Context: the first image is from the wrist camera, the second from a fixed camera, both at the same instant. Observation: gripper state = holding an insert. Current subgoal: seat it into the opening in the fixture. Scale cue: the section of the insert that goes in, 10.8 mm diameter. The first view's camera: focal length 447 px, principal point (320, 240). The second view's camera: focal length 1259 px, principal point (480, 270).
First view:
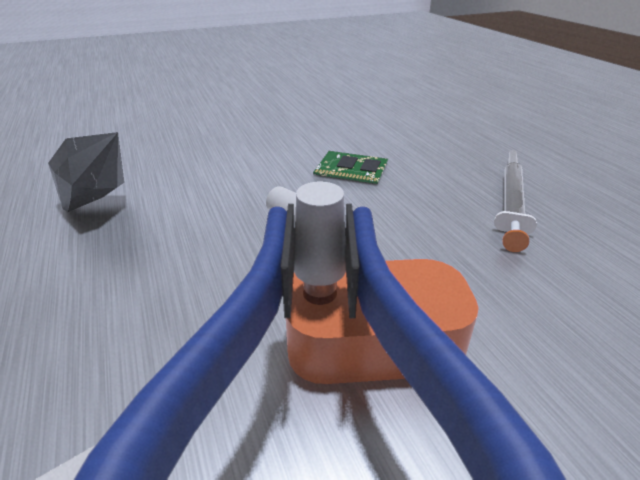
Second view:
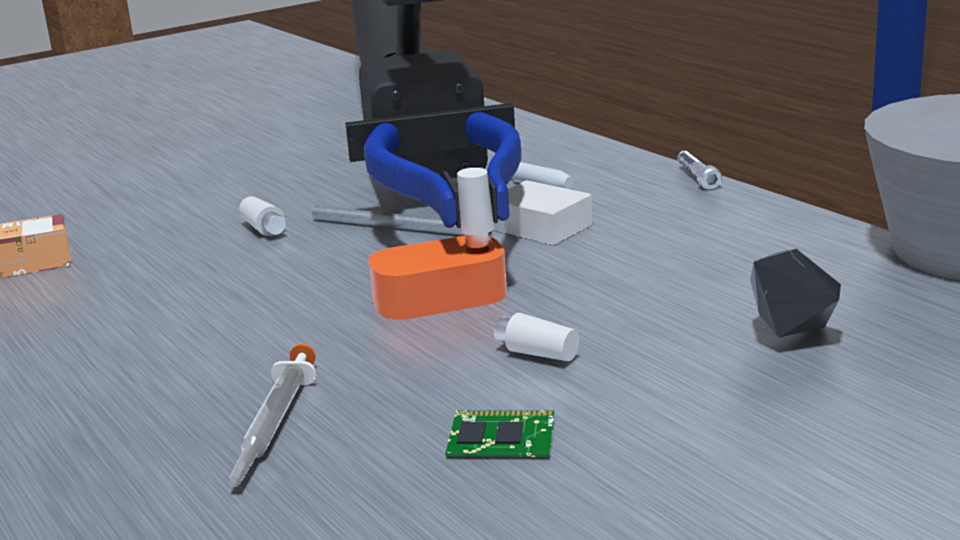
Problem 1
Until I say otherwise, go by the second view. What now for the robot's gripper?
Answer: It's lined up and straight, so push it straight in.
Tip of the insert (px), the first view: (320, 286)
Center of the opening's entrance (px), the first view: (320, 292)
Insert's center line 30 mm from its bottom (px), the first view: (320, 206)
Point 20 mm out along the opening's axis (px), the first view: (320, 243)
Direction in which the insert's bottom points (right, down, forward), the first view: [0.00, 0.81, 0.58]
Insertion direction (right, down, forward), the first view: [0.00, 0.81, 0.58]
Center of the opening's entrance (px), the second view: (477, 249)
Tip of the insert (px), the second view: (477, 243)
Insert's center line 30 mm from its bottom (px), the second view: (472, 181)
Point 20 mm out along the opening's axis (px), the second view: (474, 208)
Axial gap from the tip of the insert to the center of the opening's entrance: 2.9 mm
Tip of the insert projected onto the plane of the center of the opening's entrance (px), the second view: (477, 249)
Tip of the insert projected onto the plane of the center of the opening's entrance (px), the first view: (320, 292)
